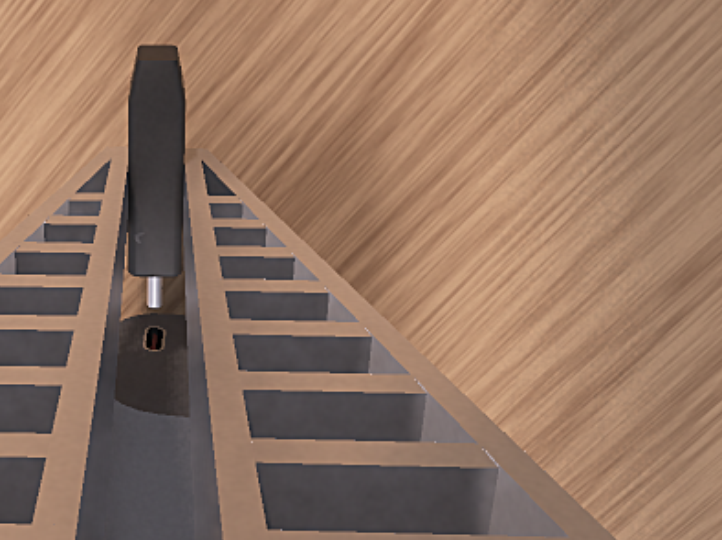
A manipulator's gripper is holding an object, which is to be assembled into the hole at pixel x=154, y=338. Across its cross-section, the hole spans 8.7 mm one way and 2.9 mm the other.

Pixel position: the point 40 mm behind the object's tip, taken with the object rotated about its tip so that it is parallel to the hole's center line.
(175, 55)
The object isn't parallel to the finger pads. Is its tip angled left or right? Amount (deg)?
0°
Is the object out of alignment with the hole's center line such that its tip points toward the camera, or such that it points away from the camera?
Away
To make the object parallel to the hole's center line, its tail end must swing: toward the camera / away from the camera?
Away
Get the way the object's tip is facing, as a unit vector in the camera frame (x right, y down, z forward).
[-0.01, 0.94, 0.33]
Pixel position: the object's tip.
(154, 297)
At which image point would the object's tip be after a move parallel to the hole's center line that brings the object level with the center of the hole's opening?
(148, 370)
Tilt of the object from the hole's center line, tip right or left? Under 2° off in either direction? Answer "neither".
Right
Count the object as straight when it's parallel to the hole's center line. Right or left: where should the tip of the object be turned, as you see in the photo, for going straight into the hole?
left
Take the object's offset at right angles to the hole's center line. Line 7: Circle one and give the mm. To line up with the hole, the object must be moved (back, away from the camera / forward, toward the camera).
Back, away from the camera, 12 mm
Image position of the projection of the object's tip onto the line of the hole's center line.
(160, 269)
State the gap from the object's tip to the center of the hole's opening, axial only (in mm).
13 mm
